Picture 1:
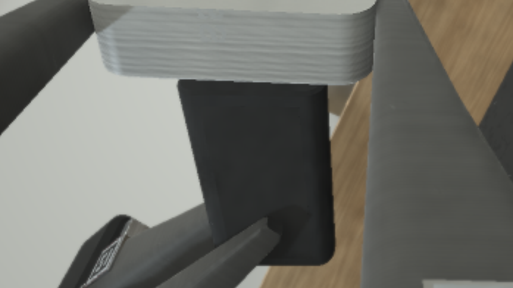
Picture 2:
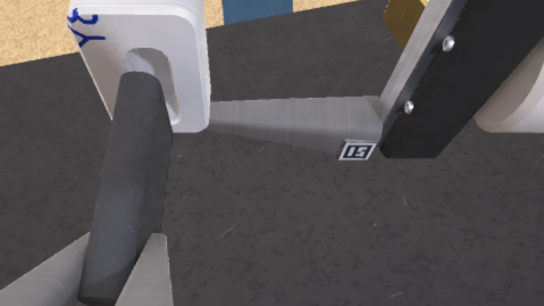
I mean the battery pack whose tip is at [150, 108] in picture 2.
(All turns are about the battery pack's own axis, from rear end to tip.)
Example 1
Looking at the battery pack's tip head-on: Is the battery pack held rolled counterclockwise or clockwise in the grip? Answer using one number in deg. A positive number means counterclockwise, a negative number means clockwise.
-2

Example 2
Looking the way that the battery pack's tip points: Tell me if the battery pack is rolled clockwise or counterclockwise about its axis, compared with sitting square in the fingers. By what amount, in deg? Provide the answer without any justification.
2° counterclockwise
